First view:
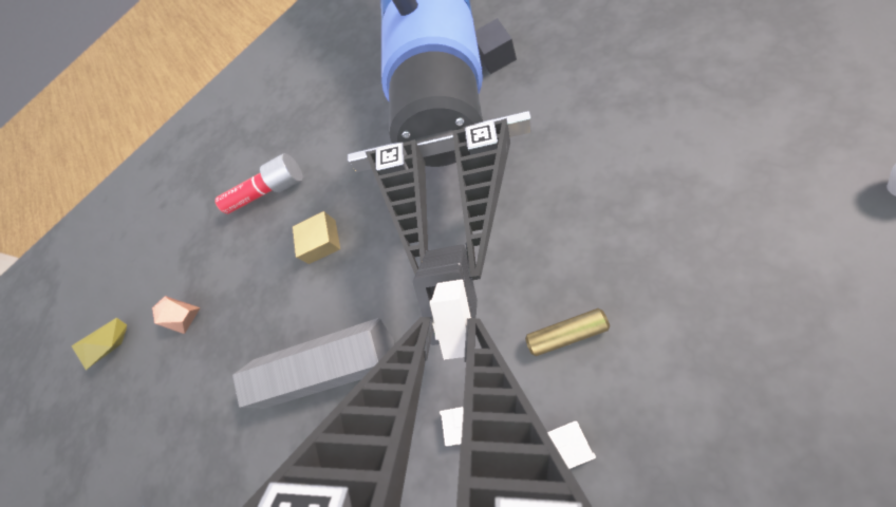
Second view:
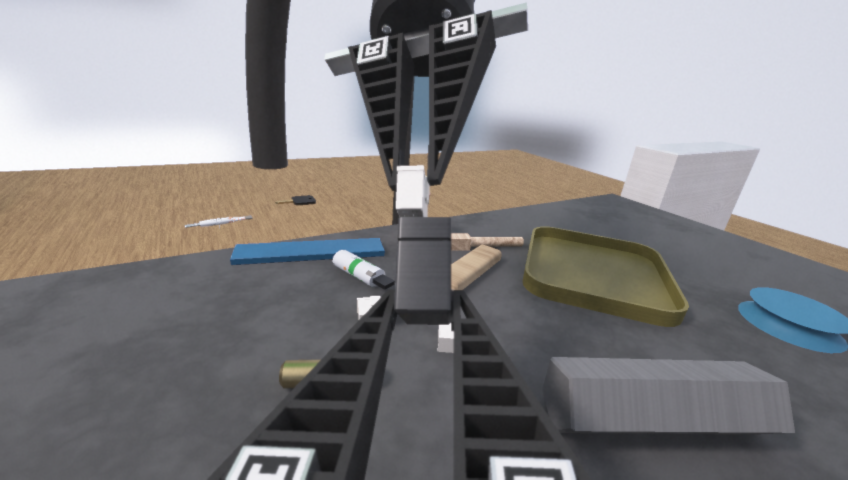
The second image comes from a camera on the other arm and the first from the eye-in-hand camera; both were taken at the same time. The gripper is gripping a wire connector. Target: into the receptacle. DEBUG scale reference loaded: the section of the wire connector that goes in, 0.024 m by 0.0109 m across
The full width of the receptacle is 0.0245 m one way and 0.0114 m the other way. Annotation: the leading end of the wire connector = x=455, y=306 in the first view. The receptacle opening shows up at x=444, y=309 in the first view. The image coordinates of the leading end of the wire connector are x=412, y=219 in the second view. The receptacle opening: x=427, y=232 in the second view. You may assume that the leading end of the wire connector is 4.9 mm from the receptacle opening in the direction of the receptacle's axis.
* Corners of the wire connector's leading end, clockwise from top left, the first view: x=437, y=283, x=462, y=279, x=473, y=328, x=449, y=331
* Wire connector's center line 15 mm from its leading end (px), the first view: x=452, y=323
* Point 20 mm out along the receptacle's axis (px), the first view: x=438, y=333
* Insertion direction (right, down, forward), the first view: [0.10, -0.34, 0.93]
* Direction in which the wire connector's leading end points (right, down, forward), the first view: [0.10, -0.34, 0.93]
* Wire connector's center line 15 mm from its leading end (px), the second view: x=413, y=189
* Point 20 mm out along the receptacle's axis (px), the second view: x=428, y=192
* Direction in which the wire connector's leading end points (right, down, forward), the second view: [-0.02, 0.94, -0.34]
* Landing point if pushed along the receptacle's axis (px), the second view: x=412, y=229
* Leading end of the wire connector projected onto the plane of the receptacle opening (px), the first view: x=456, y=301
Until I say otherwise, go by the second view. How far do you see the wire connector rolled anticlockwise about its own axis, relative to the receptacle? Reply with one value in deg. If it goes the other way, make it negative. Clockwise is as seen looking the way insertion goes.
-1
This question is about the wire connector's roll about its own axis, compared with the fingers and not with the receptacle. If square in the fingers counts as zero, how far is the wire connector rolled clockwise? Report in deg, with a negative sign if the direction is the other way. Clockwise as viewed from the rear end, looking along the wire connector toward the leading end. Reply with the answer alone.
-11
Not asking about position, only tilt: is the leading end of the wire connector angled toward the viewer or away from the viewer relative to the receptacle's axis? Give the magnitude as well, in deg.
0°
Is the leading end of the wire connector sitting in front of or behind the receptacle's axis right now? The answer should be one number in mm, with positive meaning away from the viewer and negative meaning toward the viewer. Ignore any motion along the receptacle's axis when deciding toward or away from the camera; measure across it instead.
-3
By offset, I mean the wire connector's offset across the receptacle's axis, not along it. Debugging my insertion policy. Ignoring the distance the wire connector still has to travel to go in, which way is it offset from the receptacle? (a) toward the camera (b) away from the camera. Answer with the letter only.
a
